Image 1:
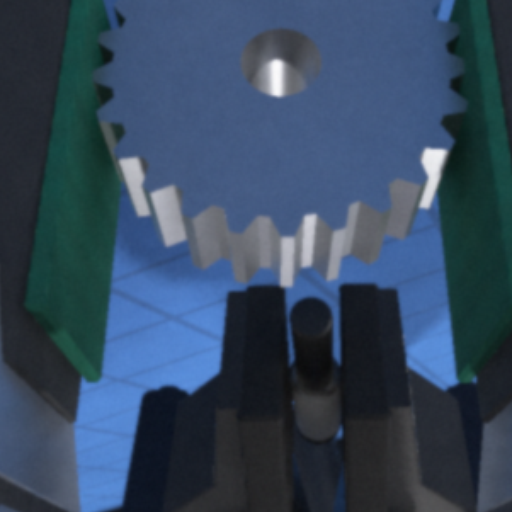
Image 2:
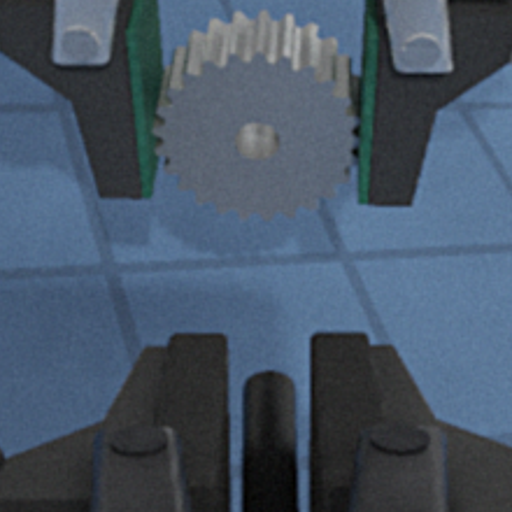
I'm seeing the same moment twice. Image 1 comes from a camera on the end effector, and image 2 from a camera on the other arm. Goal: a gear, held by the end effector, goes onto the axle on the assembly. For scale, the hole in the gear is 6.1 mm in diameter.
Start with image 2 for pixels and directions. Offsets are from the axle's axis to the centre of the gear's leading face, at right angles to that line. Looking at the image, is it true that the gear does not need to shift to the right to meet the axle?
No

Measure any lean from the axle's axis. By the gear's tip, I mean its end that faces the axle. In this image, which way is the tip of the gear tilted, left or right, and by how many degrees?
Left, 3.2 degrees

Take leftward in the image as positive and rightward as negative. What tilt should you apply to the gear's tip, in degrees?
-3.2°

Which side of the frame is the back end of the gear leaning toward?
Right

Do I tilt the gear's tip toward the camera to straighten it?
Yes.

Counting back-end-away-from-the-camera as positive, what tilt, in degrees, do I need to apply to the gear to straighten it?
3.0 degrees
